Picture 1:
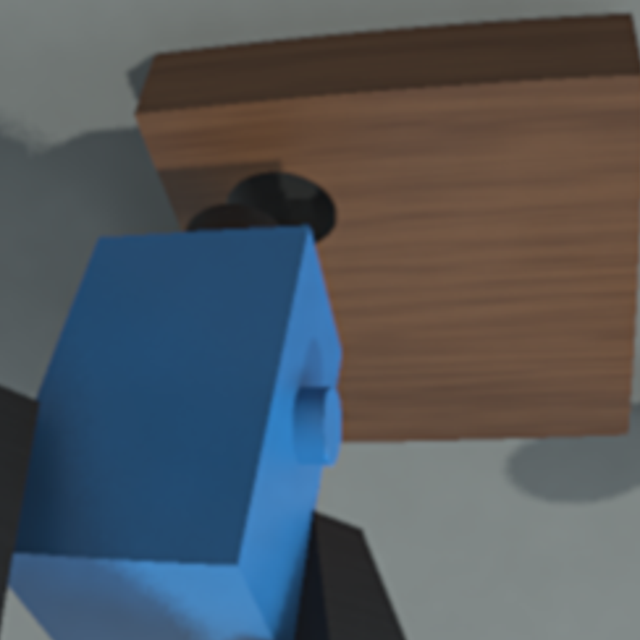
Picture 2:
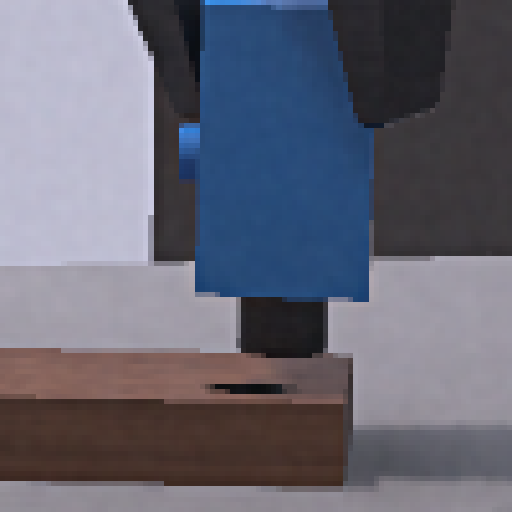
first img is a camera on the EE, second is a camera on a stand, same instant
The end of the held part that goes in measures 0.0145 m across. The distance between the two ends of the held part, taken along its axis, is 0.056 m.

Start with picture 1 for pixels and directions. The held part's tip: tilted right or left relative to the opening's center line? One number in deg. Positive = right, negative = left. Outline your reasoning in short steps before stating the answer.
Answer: Tip at [238, 241]
50 mm back along its center line: [151, 566]
If it were straight, that would be at [171, 583]
The difference has a component of 21.6 px left
At about 9.35 px/mm, that's 21.6 / 9.35 = 2.3 mm
Its tail end leans asin(2.3 / 50) = 3° that way, so its tip points right
Final answer: 3
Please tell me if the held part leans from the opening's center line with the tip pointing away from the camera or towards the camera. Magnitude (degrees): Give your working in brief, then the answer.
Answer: Tip at [238, 241]
50 mm back along its center line: [151, 566]
If it were straight, that would be at [171, 583]
The difference has a component of 11.5 px towards the camera
At about 3.66 px/mm, that's 11.5 / 3.66 = 3.1 mm
Its tail end leans asin(3.1 / 50) = 4° that way, so its tip points away from the camera
Final answer: away, 4°
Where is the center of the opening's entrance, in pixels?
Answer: [281, 211]
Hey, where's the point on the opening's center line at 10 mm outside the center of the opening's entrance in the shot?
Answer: [272, 266]
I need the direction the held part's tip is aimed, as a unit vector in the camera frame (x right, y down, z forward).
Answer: [0.15, -0.73, 0.67]
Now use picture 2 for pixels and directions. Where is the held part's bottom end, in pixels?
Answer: [281, 350]
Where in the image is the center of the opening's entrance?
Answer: [250, 388]
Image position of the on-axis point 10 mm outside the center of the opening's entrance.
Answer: [251, 326]
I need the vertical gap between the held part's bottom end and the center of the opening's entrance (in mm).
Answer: 6.3 mm
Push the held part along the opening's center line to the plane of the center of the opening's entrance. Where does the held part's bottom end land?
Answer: [281, 390]
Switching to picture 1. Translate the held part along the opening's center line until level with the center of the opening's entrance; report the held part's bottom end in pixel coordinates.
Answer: [244, 208]
